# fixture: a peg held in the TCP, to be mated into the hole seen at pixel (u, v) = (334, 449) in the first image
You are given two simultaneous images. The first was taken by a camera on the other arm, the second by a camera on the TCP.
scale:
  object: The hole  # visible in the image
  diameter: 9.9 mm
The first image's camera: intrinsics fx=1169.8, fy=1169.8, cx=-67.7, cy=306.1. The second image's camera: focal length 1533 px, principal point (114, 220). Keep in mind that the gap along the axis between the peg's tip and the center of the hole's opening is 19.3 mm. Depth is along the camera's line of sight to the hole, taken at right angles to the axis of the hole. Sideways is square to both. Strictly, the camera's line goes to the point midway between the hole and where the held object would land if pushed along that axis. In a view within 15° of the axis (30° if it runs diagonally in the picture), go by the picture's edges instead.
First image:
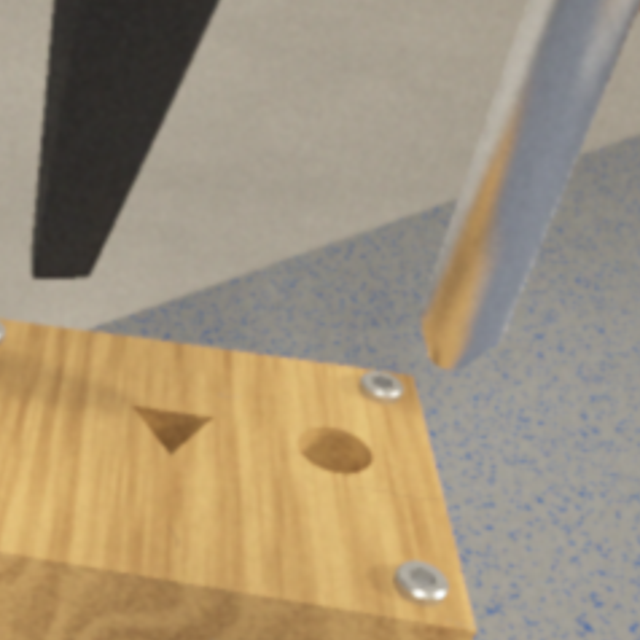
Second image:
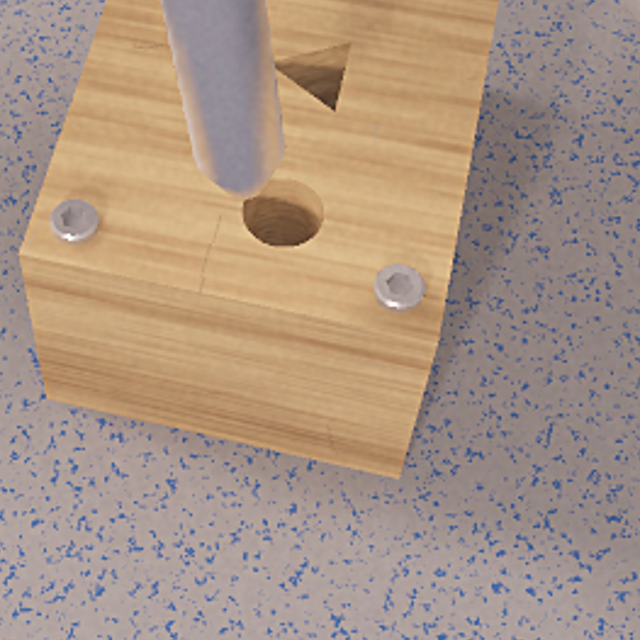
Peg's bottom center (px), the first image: (448, 356)
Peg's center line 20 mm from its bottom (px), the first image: (497, 226)
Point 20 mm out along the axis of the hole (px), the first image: (369, 327)
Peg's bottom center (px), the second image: (245, 180)
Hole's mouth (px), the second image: (283, 212)
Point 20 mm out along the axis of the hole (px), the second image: (291, 115)
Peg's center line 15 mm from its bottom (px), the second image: (229, 92)
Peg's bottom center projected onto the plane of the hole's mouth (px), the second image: (240, 271)
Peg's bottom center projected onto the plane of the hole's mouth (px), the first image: (408, 475)
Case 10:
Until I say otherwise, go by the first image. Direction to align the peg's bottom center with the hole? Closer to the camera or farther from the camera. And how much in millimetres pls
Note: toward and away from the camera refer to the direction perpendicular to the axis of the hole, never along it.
0.5 mm farther
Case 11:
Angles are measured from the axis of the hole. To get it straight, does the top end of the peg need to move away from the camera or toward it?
Away
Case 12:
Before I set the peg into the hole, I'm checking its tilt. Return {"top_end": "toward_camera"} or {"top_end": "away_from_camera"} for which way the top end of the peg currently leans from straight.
{"top_end": "toward_camera"}
